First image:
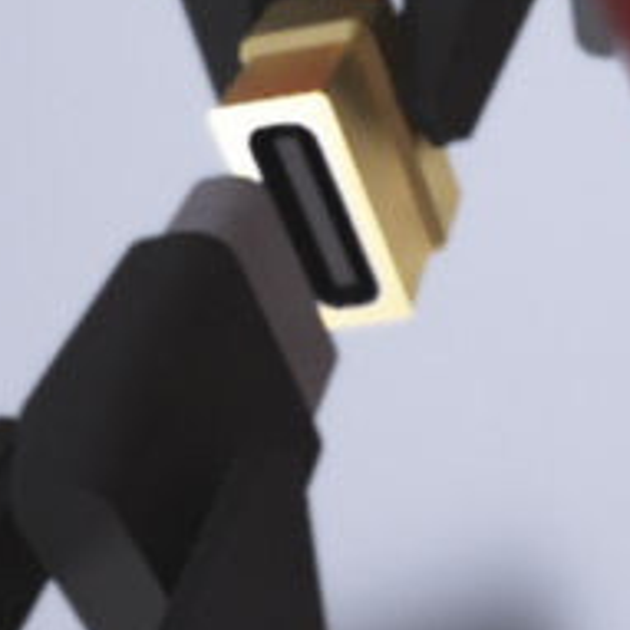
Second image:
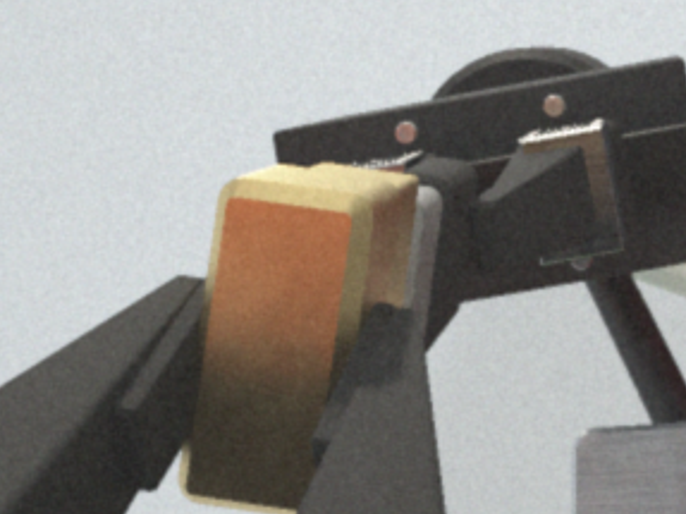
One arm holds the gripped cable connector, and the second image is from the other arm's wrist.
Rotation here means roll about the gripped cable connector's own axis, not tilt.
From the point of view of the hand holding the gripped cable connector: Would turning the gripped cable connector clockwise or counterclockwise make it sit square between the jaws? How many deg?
18° clockwise
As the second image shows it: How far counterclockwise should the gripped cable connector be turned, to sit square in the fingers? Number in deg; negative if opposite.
+18
